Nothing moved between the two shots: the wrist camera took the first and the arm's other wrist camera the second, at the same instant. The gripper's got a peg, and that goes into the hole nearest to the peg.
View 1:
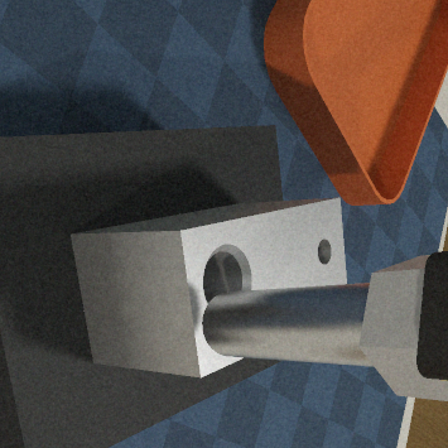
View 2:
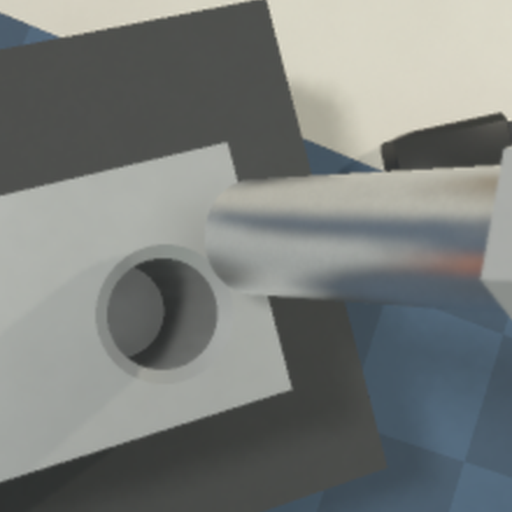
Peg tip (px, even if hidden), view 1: (225, 324)
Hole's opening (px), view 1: (228, 282)
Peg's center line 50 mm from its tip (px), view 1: (364, 324)
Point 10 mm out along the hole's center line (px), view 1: (257, 282)
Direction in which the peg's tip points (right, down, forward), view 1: [-0.61, -0.02, 0.79]
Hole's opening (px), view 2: (165, 314)
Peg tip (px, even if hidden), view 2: (246, 236)
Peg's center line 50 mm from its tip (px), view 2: (491, 239)
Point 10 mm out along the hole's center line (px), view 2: (181, 315)
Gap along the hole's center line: 8 mm
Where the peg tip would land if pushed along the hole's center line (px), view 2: (231, 239)
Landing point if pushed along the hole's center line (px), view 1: (202, 322)
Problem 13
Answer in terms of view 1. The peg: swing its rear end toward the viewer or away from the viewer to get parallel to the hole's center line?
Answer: Away
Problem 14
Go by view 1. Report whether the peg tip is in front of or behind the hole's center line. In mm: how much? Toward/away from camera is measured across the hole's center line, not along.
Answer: In front, 10 mm
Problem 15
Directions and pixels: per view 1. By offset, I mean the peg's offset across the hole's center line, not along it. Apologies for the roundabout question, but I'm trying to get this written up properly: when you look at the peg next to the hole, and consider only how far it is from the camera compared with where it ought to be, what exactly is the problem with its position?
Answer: It's too close to the camera
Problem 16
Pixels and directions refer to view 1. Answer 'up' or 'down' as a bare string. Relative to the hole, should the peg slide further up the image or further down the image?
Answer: up
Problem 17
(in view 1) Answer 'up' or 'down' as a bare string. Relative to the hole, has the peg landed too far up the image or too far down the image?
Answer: down
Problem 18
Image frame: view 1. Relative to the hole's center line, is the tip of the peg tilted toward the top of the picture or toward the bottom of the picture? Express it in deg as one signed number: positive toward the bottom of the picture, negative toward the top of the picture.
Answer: 3
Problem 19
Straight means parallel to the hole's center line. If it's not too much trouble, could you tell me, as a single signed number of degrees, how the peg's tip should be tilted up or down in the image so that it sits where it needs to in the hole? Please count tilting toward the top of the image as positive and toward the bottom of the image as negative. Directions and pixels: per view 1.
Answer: +3°
